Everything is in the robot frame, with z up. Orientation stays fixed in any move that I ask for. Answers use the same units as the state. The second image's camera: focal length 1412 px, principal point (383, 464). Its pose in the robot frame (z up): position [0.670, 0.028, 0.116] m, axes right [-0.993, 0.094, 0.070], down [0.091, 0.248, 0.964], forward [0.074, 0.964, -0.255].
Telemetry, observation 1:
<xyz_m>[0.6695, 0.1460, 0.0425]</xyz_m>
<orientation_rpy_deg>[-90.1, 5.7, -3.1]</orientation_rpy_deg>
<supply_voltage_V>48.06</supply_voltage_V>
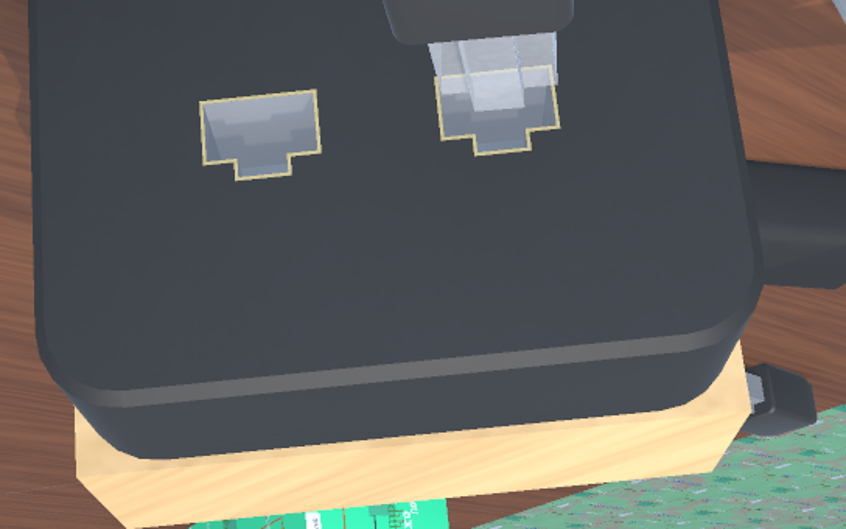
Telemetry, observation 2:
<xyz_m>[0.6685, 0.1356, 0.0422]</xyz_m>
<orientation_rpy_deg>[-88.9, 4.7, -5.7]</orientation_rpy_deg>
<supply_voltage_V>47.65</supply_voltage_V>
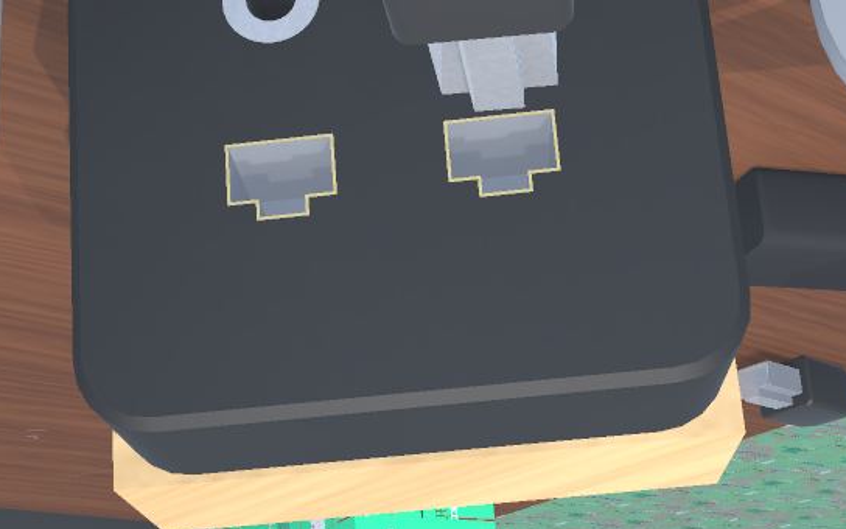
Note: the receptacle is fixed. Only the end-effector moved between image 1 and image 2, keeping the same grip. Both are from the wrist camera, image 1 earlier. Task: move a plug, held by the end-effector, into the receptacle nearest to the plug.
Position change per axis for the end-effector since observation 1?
[-0.0010, -0.0104, -0.0003]
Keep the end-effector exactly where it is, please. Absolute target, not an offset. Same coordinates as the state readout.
[0.6685, 0.1356, 0.0422]
